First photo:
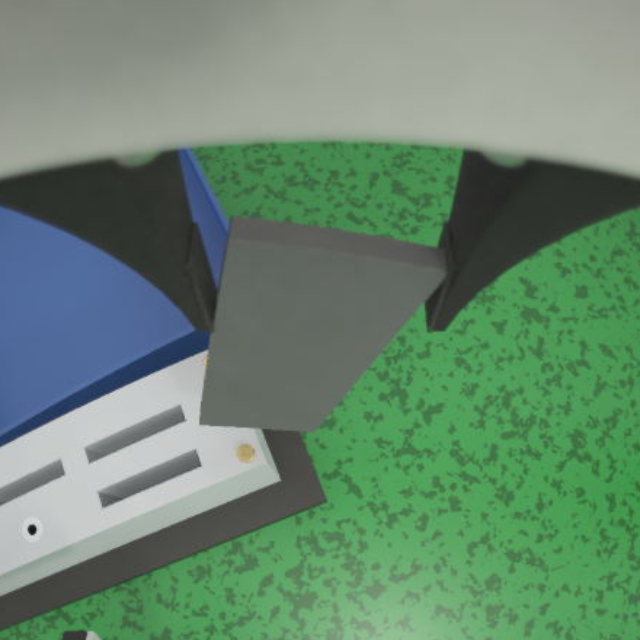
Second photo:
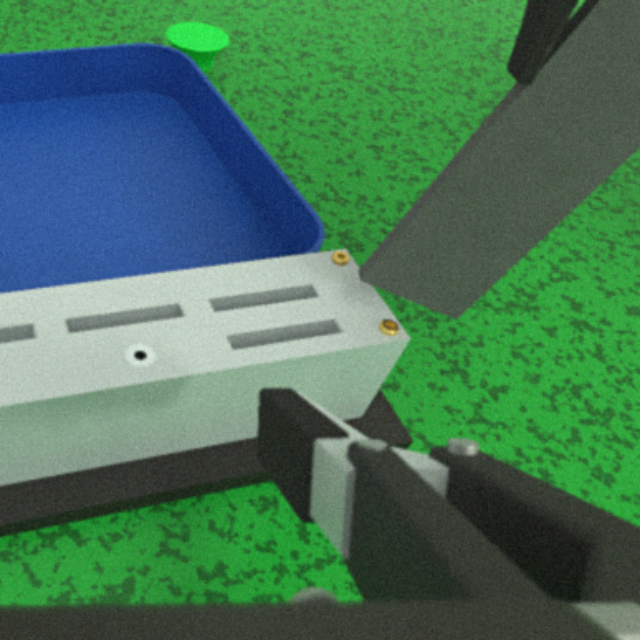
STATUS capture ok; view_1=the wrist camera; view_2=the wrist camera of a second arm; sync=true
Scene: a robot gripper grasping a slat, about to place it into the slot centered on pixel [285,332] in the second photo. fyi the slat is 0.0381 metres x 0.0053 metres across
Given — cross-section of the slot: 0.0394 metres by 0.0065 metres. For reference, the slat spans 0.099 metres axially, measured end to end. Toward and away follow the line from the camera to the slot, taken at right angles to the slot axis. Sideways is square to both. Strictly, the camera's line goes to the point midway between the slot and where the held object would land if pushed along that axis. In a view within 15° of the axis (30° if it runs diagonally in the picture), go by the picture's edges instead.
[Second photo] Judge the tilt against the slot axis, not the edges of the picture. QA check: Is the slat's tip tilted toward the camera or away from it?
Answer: The tip is tilted 11° toward the camera.
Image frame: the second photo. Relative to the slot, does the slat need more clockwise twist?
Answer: No.
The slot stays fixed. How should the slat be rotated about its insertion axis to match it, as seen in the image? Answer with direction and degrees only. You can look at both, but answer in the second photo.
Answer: counterclockwise 22 degrees
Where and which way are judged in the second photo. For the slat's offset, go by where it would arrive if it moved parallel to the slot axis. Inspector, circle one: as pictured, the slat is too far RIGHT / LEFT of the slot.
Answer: Right
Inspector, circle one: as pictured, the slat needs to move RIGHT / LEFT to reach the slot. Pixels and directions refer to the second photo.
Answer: Left
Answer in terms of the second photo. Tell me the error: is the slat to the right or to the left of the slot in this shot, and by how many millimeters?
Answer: To the right, 29.8 millimeters
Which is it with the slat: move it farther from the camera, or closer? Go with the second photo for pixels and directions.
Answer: Move it closer to the camera, 31.8 mm.
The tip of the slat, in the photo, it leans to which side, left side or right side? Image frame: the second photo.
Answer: left
